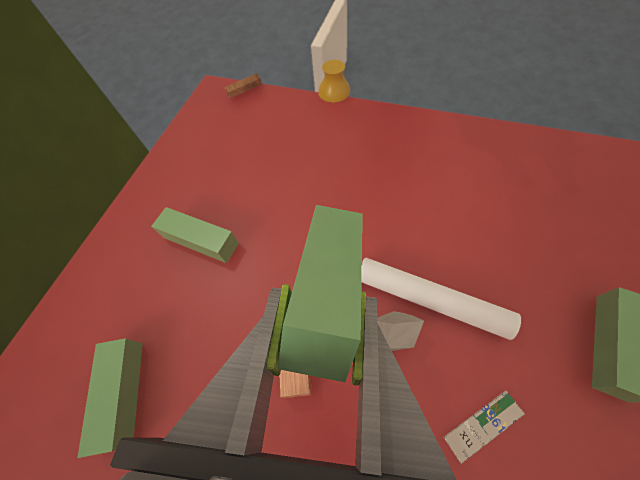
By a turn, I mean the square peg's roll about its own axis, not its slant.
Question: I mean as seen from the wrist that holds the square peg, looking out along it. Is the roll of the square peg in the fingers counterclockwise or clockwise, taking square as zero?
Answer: Clockwise
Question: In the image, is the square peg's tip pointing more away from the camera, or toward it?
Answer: Away
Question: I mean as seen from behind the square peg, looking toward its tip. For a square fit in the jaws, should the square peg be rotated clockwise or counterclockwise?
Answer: Counterclockwise
